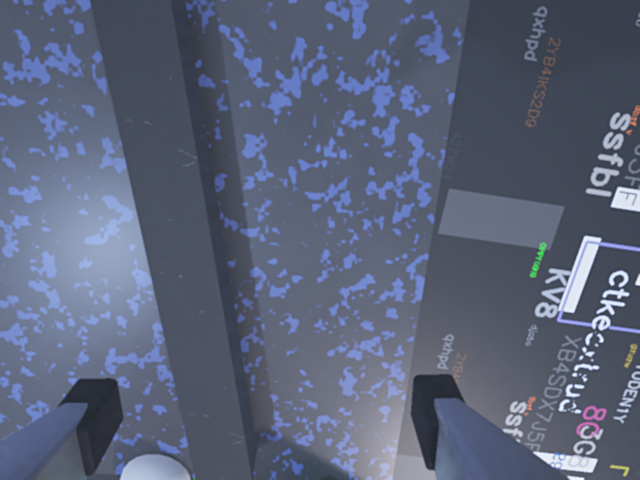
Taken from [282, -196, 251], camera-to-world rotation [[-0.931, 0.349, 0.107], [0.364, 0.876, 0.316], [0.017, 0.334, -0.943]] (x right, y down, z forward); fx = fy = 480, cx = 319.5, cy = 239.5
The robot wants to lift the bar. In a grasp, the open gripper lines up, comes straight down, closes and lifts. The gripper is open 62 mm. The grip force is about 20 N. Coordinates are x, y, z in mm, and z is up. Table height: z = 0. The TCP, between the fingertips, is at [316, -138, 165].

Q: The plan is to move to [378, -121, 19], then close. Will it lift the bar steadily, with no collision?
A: Yes.

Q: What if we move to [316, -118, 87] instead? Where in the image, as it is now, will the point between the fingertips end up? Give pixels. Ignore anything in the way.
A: [305, 307]

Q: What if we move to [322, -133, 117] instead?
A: [268, 318]

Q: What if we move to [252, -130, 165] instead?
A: [566, 330]
